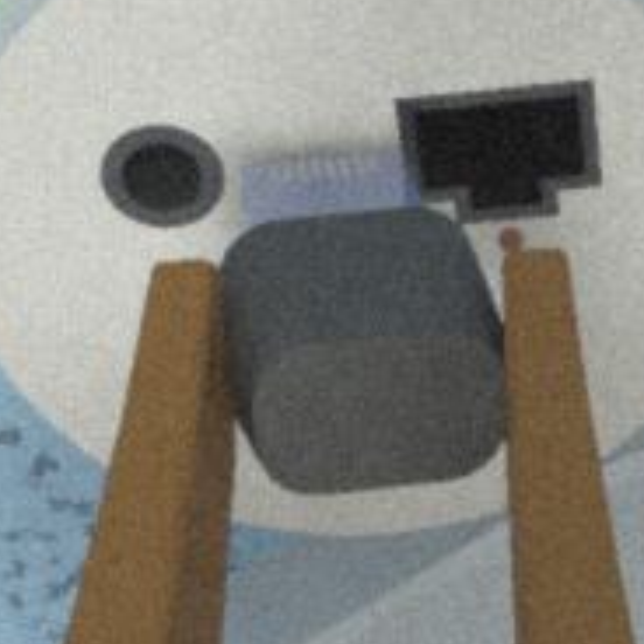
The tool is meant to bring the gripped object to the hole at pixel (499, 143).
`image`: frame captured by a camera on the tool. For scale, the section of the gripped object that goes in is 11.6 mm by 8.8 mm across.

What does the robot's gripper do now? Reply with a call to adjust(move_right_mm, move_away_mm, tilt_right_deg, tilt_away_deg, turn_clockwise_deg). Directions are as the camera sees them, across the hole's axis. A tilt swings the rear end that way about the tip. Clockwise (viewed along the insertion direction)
adjust(12.6, -2.3, -8, 11, -5)
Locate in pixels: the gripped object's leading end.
[323, 200]
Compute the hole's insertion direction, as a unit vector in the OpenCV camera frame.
[-0.02, -0.61, 0.79]
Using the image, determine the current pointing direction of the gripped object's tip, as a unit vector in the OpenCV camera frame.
[-0.16, -0.43, 0.89]
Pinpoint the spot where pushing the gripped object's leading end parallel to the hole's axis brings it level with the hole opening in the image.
[324, 170]
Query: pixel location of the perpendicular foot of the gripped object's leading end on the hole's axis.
[501, 173]
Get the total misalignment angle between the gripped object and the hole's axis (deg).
13.8
